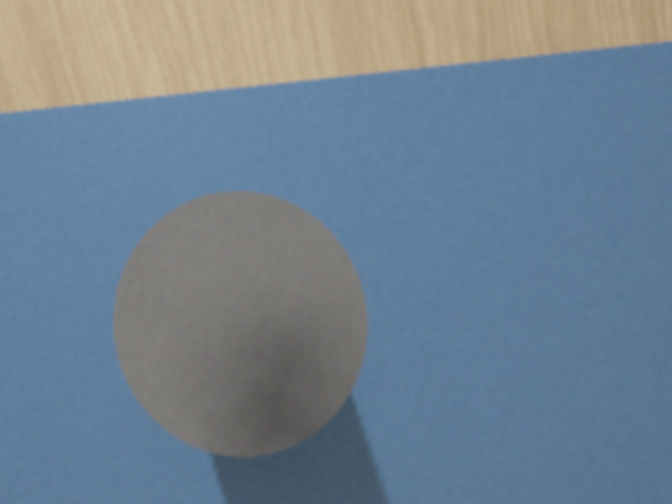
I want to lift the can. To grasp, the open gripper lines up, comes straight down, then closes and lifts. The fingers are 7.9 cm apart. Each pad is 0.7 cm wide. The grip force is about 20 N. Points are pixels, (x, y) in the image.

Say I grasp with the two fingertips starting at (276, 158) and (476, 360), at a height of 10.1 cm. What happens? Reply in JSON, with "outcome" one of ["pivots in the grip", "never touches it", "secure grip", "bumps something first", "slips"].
{"outcome": "never touches it"}
